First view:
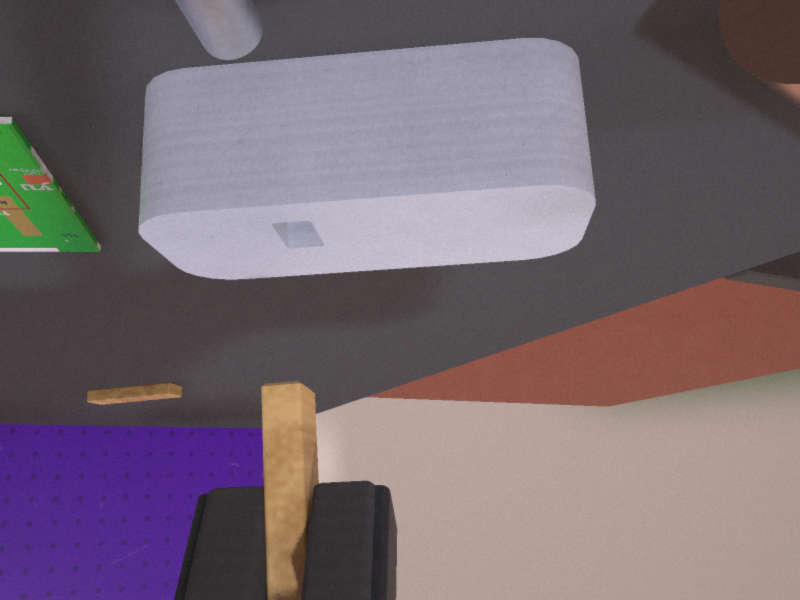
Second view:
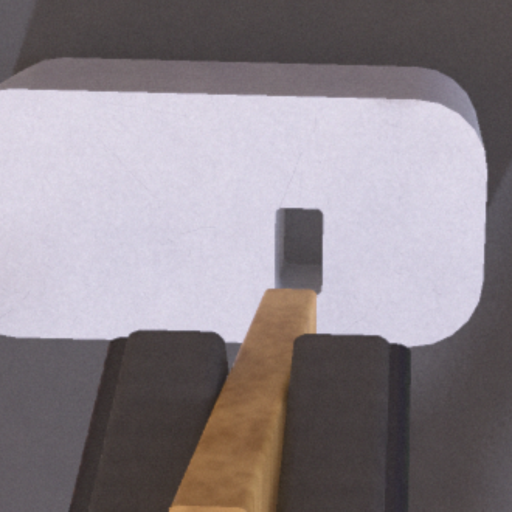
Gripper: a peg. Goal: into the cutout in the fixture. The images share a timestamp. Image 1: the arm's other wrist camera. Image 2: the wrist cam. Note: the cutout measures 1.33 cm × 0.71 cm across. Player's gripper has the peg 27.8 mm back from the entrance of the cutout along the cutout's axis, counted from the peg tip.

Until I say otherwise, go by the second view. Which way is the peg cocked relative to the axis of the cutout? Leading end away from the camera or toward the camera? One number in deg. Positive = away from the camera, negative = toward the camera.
0.4
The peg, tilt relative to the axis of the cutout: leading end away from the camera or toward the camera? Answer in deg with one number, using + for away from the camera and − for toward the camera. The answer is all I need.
0.4
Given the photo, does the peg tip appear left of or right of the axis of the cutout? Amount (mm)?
Right, 1.9 mm
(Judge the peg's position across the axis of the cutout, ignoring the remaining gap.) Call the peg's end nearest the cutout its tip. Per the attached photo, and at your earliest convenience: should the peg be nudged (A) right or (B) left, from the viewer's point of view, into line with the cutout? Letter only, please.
B
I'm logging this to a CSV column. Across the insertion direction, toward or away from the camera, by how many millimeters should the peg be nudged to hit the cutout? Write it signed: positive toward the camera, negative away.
1.1
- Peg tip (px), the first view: (289, 387)
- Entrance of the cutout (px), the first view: (298, 235)
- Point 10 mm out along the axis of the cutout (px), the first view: (299, 288)
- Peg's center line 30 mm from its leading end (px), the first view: (295, 574)
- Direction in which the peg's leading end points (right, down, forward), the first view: [-0.07, -0.96, 0.26]
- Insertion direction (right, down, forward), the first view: [-0.04, -0.96, 0.27]
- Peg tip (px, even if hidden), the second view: (290, 336)
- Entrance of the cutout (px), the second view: (298, 251)
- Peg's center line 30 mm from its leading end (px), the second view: (251, 451)
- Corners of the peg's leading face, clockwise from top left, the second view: (268, 290), (313, 292), (311, 382), (267, 381)
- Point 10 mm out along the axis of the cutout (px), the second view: (292, 275)
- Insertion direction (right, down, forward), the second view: [-0.01, -0.16, 0.99]
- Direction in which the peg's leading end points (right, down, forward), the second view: [0.02, -0.14, 0.99]
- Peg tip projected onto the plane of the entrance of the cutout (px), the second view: (309, 261)
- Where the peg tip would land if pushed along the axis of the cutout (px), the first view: (288, 232)
